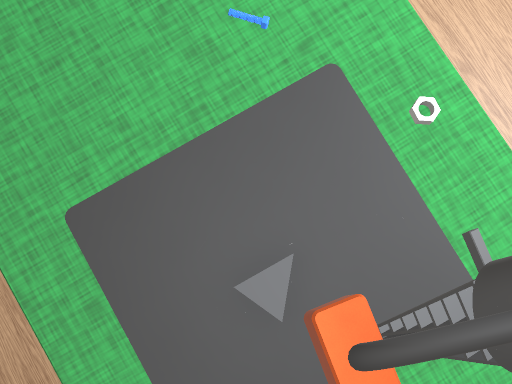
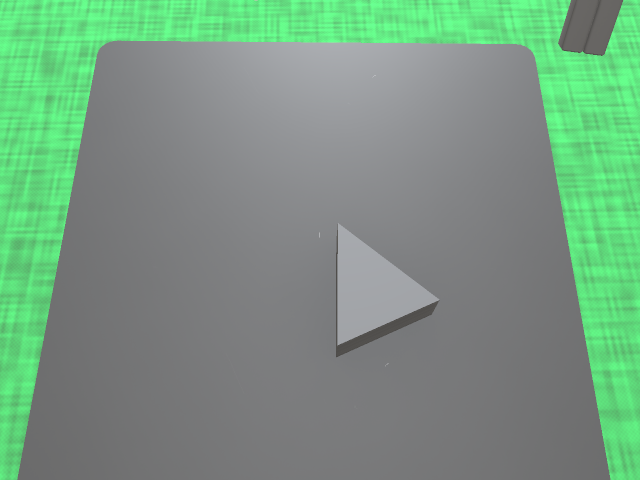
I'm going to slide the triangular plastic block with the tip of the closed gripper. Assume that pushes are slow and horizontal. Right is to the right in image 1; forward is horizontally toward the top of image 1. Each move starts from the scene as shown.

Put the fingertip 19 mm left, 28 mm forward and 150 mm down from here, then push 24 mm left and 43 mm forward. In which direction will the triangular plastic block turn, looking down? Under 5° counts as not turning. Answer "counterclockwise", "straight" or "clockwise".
counterclockwise

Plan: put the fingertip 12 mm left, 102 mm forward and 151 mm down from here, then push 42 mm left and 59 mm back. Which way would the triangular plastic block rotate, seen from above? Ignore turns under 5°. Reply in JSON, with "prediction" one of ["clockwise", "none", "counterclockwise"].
{"prediction": "none"}

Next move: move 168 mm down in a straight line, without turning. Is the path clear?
No.
